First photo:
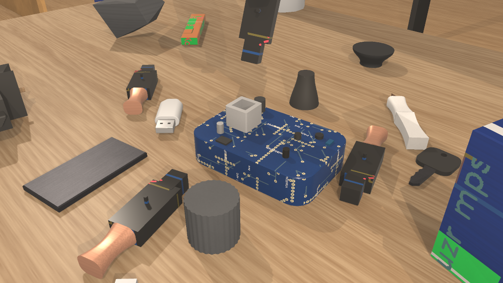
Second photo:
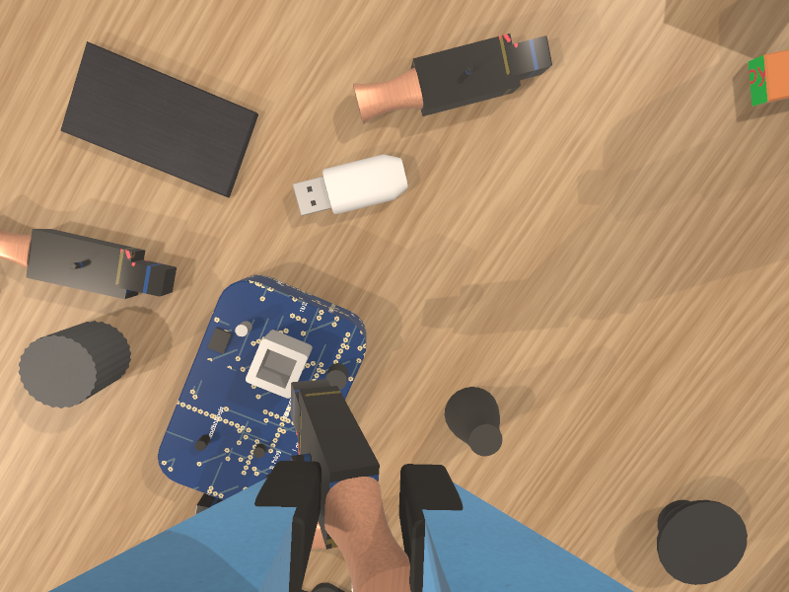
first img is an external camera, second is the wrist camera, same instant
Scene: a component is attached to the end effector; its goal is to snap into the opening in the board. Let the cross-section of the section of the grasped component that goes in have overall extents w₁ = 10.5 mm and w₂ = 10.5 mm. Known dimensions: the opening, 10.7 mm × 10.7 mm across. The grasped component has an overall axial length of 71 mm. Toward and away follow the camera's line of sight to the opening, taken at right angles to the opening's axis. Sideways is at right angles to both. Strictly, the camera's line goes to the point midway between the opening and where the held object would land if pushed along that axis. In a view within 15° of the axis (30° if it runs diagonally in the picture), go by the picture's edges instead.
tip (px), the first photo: x=250, y=61
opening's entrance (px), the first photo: x=243, y=104
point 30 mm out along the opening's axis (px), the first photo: x=243, y=58
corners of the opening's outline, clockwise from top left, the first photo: x=231, y=105, x=242, y=98, x=255, y=103, x=245, y=110
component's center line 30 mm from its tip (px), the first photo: x=261, y=11
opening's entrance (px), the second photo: x=276, y=368
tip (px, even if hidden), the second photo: x=308, y=396
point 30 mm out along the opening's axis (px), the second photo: x=254, y=401
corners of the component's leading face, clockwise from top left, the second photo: x=291, y=382, x=326, y=379, x=324, y=409, x=291, y=413
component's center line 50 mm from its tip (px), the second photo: x=355, y=512
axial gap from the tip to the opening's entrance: 22.4 mm
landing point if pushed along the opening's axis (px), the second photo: x=317, y=372
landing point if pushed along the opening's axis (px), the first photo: x=250, y=94
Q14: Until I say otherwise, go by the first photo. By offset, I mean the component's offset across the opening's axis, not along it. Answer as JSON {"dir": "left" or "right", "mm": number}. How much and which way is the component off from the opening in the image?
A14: {"dir": "right", "mm": 4.5}
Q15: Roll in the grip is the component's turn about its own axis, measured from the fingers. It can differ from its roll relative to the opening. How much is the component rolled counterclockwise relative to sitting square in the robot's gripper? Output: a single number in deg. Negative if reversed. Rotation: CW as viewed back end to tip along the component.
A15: -1
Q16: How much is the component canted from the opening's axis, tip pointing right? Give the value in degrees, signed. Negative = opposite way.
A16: -12
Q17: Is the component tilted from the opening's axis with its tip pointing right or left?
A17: left
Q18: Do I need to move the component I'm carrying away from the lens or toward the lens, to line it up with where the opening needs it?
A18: I need to move it toward the lens.
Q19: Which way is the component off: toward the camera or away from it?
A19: Away from the camera, 13.1 mm.
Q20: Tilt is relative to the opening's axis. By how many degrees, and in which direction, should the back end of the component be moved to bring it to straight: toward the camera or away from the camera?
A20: 16°, toward the camera
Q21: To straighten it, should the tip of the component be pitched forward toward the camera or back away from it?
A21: The tip should be pitched back away from the camera.
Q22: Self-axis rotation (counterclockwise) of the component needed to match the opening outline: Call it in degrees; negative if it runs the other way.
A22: -21
